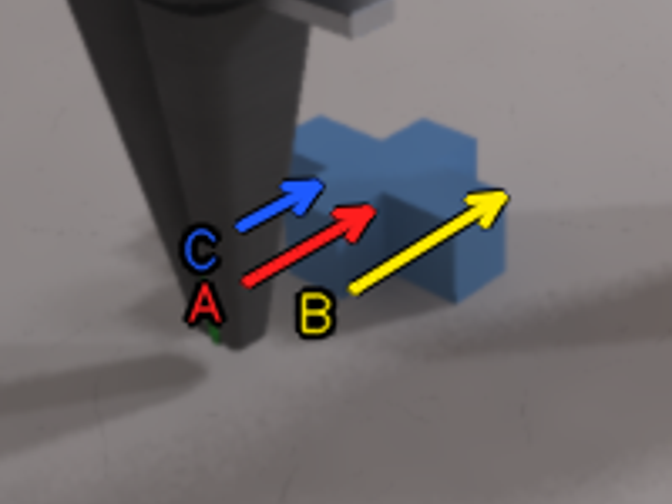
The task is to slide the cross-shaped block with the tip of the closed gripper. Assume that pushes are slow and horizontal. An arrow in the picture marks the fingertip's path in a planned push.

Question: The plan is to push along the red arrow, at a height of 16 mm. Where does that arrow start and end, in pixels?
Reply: From [247, 281] to [367, 212]

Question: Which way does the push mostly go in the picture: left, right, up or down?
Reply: right

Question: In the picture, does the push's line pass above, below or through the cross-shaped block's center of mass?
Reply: Through it

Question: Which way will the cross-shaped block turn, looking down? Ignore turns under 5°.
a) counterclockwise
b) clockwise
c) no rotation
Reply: c
